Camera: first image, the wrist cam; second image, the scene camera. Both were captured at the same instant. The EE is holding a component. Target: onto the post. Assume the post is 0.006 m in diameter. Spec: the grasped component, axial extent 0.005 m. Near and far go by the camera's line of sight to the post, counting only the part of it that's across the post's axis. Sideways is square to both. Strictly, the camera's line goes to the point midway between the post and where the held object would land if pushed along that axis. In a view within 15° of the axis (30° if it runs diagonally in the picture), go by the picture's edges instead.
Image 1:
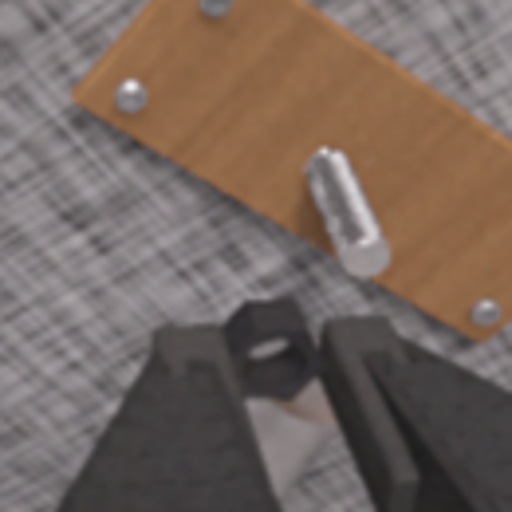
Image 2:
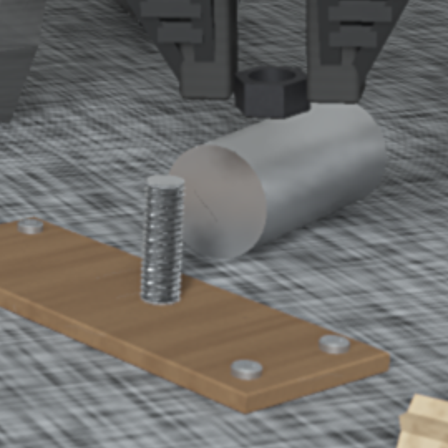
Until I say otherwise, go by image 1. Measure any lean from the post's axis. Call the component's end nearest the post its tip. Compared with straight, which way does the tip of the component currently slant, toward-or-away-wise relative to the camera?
Away from the camera
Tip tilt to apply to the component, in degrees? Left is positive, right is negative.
-4.4°
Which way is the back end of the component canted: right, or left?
It's canted right.
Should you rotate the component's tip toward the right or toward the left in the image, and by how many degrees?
Toward the right, 4.4°
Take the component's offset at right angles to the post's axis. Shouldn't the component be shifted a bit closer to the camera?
No
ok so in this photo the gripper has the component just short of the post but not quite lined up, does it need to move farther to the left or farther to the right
farther to the right
